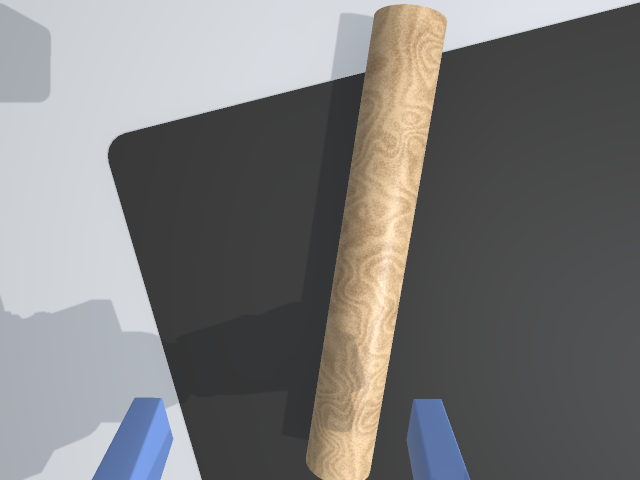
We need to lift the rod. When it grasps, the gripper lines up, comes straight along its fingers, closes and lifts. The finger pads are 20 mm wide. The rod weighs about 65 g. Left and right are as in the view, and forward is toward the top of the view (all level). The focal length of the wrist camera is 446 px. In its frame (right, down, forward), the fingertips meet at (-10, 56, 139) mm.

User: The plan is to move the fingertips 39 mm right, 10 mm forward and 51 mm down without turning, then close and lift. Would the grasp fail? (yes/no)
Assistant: no

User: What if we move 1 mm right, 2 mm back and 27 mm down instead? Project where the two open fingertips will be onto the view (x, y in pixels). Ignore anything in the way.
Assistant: (195, 387) and (397, 388)
